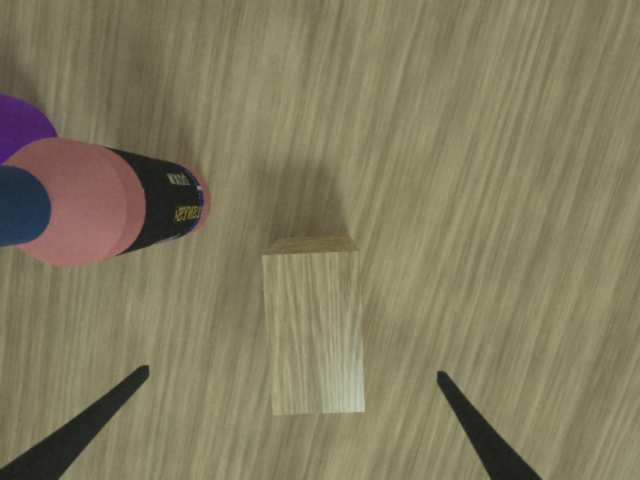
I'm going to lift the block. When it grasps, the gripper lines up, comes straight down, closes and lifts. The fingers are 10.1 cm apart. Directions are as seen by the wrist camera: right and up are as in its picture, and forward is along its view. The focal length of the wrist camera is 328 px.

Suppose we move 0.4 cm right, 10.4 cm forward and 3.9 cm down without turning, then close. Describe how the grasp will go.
It's held firmly, and lifts cleanly.
